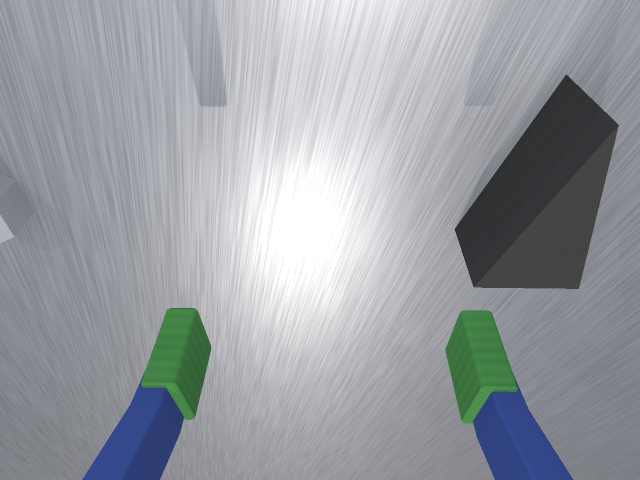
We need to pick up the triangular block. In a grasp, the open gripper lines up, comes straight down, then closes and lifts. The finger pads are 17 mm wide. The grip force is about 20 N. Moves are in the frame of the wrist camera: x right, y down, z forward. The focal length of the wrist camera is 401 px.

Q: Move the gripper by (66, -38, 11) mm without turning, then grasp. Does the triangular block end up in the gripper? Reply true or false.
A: true
